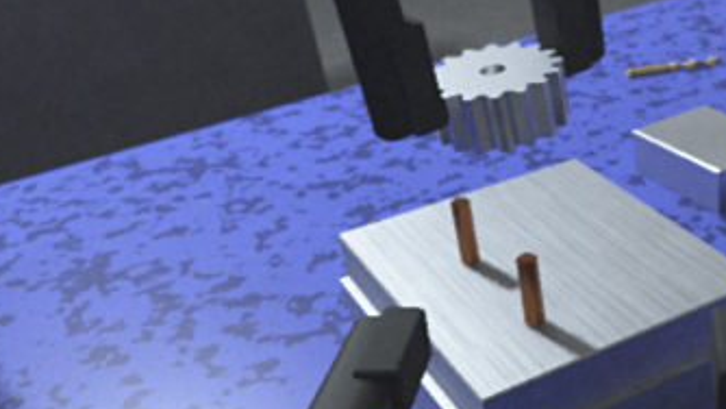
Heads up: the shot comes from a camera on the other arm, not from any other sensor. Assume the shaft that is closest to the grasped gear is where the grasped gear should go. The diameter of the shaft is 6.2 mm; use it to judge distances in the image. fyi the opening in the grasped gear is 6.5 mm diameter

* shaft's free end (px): [526, 256]
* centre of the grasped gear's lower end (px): [503, 123]
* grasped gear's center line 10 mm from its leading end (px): [495, 85]
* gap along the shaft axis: 38 mm
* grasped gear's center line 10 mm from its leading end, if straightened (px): [498, 84]
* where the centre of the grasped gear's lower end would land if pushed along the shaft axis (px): [522, 254]
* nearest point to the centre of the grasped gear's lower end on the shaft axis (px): [507, 125]
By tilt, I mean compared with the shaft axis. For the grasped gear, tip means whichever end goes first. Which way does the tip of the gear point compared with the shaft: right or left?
Right
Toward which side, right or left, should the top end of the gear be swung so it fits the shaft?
right
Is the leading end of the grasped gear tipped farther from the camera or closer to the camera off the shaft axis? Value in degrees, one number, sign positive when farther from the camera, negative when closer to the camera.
2
